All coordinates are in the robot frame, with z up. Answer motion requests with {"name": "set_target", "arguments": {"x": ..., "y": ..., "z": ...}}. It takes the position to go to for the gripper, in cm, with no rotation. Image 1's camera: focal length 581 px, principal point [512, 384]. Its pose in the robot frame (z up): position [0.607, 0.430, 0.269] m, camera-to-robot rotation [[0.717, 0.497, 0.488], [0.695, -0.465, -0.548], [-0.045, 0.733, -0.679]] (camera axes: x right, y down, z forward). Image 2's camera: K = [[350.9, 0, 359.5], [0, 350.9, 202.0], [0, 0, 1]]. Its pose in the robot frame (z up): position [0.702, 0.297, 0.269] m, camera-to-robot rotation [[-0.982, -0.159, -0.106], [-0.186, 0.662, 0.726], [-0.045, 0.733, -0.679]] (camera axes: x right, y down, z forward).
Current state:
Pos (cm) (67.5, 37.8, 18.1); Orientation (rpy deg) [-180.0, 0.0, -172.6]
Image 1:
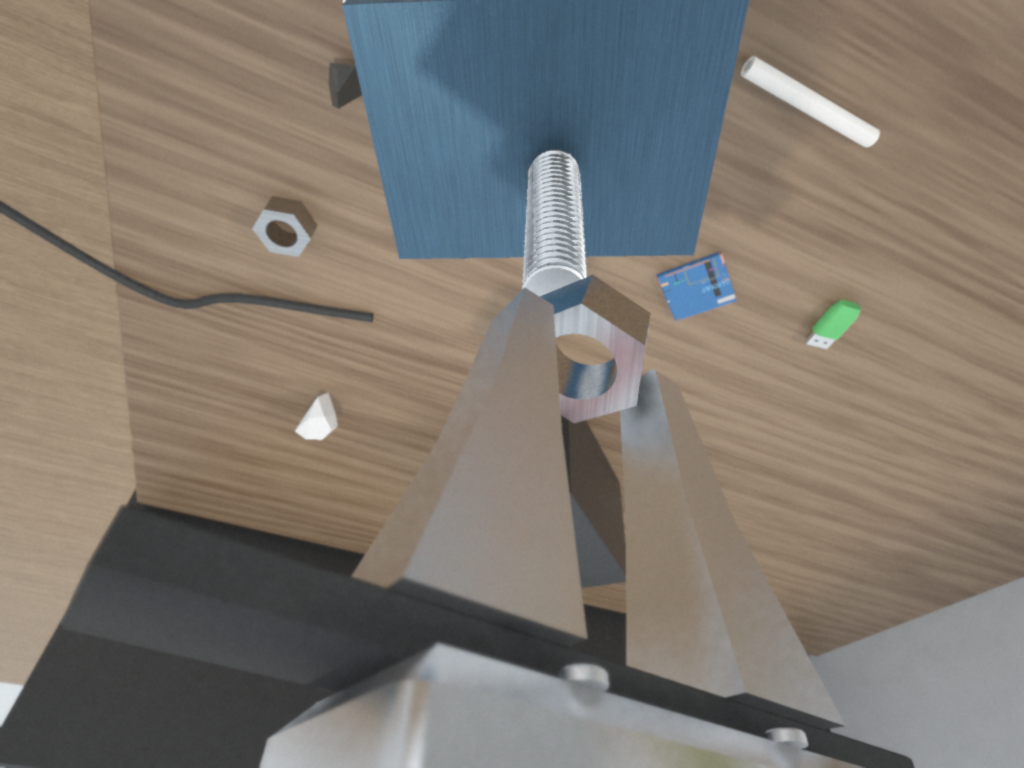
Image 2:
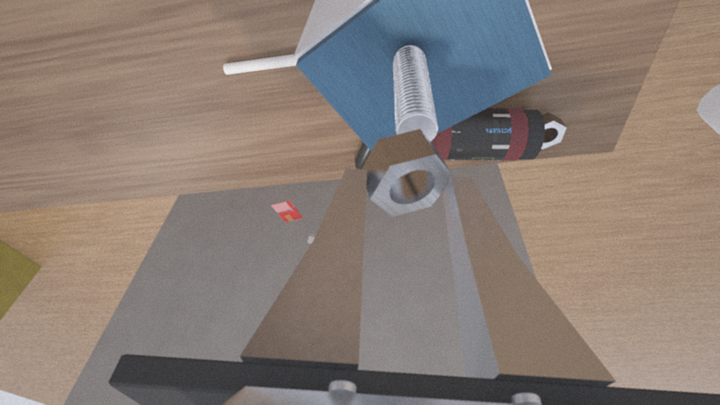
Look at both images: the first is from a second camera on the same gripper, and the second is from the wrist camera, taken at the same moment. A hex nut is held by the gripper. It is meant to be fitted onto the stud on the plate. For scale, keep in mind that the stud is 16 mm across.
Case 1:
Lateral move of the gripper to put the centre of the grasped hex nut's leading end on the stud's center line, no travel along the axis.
{"name": "set_target", "arguments": {"x": 66.9, "y": 37.3, "z": 18.1}}
